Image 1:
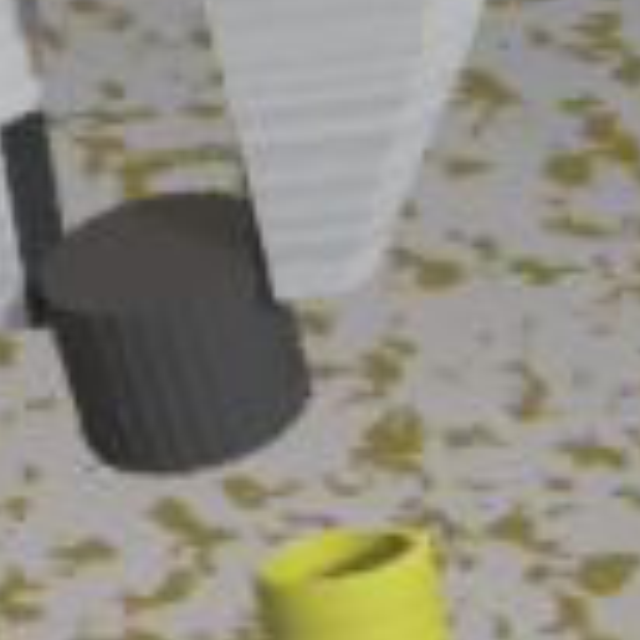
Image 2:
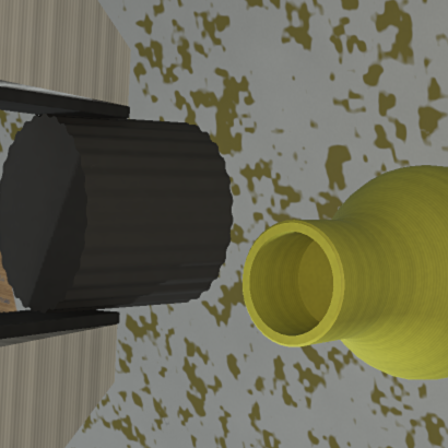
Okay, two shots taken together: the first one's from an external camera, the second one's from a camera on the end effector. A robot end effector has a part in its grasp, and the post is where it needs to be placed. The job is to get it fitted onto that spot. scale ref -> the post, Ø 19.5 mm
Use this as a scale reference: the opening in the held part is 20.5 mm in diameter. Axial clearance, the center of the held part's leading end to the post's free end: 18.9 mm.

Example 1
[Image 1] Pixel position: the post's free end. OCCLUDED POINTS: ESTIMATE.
[339, 554]

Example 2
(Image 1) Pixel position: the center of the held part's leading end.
[198, 411]

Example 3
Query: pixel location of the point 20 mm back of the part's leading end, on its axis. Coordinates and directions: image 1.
[152, 254]

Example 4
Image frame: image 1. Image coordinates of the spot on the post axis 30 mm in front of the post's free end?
[287, 290]

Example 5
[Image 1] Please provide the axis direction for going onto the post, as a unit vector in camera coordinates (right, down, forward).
[0.21, 0.96, 0.18]

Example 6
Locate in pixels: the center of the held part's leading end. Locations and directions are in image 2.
[181, 212]

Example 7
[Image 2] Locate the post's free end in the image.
[290, 283]

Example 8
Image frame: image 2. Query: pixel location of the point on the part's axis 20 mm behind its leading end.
[41, 213]

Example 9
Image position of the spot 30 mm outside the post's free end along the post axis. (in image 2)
[146, 296]

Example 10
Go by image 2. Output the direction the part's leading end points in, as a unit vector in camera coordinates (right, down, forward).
[0.68, 0.03, 0.73]

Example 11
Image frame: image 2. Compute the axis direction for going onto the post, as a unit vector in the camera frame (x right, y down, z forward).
[0.46, 0.06, 0.89]

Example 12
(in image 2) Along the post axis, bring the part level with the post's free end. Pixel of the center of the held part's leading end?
[266, 212]

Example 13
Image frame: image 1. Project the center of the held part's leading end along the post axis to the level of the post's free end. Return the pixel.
[231, 576]

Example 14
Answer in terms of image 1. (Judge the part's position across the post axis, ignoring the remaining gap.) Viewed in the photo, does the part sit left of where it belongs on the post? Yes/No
Yes

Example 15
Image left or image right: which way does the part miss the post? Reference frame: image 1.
Image left

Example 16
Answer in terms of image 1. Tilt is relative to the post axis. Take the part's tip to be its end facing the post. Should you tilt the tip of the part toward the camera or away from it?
toward

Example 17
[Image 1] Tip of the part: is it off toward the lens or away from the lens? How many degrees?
Away from the lens, 14.8°

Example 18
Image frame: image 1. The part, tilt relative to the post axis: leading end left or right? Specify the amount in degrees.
Right, 4.4°
